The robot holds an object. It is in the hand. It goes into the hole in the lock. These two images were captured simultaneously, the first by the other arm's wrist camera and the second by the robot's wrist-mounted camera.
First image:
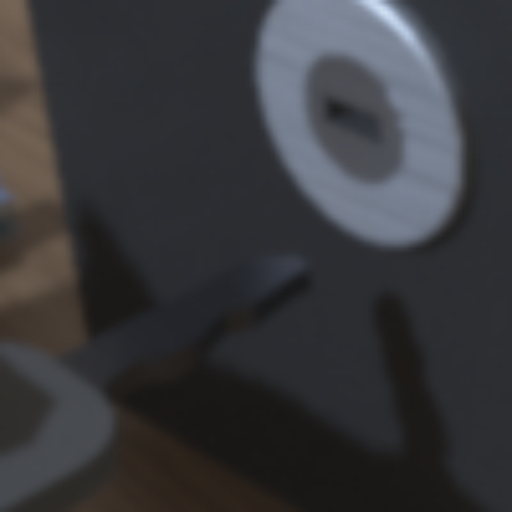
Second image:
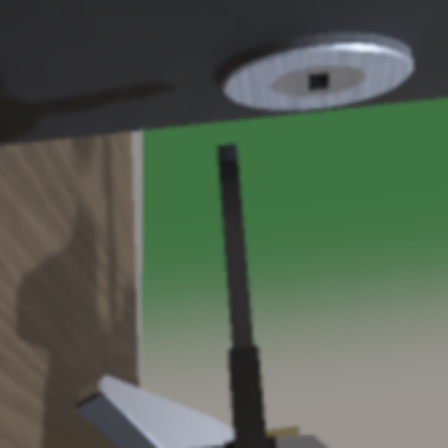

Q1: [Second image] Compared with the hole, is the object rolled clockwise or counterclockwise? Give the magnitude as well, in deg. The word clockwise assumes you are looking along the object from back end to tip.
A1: Clockwise, 3°

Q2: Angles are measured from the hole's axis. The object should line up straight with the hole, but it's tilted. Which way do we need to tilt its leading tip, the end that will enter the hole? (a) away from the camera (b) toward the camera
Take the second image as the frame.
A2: b

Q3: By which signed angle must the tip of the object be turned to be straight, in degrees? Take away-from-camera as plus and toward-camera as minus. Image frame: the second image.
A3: -4°
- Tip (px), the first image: (303, 272)
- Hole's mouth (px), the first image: (353, 119)
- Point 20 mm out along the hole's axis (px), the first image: (196, 202)
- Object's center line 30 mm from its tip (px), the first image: (44, 407)
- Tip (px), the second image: (227, 146)
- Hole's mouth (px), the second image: (318, 81)
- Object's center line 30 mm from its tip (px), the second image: (245, 380)
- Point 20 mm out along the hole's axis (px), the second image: (335, 225)
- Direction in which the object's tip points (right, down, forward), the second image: [-0.11, -0.88, 0.45]
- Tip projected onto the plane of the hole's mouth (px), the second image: (222, 91)
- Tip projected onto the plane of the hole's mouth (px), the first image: (359, 238)

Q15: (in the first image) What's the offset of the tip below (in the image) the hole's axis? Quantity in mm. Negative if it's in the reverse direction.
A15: 10.3

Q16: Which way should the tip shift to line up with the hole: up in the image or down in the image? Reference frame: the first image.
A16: Up
